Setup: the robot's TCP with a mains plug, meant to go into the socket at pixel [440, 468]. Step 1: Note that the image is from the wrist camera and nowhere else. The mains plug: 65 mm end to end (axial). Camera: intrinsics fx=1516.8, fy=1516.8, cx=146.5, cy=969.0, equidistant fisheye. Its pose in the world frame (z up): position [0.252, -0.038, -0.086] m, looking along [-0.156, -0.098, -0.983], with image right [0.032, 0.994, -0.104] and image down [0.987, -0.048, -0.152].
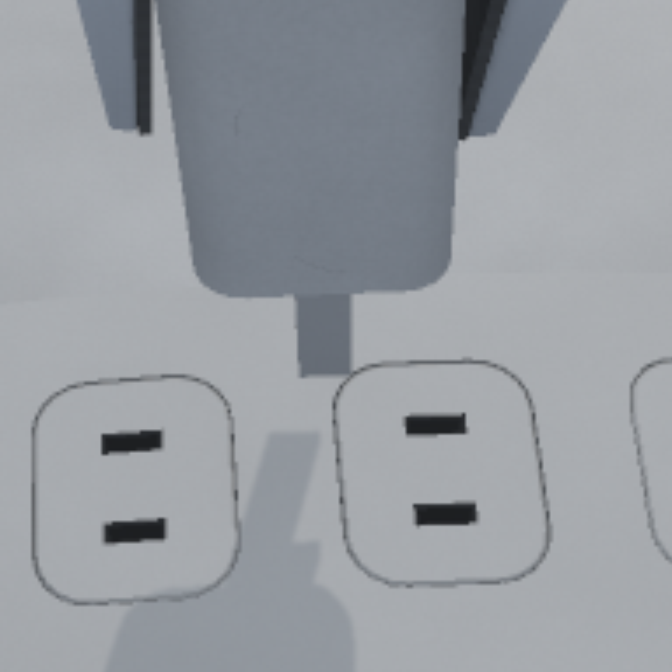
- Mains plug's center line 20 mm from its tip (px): (318, 219)
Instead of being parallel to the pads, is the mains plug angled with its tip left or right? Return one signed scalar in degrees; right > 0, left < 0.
6
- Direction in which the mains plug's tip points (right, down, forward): [0.12, 0.29, 0.95]
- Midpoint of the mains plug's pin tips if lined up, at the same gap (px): (447, 427)
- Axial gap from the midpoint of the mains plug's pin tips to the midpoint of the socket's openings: 10.8 mm
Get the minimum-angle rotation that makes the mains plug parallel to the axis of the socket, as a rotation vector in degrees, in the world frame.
[0, 8, 0]
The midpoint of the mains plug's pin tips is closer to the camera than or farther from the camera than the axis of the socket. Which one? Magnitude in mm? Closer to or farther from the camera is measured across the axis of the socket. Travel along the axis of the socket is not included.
11.6 mm farther
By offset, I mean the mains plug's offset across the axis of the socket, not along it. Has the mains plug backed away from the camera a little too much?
Yes
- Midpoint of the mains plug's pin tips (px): (322, 334)
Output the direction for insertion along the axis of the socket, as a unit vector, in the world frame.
[0.00, 0.00, -1.00]
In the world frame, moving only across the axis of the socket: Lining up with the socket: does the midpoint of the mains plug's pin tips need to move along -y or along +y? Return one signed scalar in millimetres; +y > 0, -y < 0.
13.7
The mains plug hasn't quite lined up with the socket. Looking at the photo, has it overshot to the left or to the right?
It has overshot to the left.
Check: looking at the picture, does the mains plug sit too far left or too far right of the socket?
Too far left
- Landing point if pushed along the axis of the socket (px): (322, 378)
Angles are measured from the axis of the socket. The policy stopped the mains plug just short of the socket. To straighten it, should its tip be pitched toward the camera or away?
Its tip should be pitched away from the camera.
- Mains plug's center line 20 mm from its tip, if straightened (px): (321, 238)
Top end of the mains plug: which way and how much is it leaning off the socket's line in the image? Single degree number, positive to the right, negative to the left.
-2°
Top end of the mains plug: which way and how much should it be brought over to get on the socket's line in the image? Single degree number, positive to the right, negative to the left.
2°
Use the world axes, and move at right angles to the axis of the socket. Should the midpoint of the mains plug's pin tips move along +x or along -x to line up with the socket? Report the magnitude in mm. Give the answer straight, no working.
13.9 mm +x
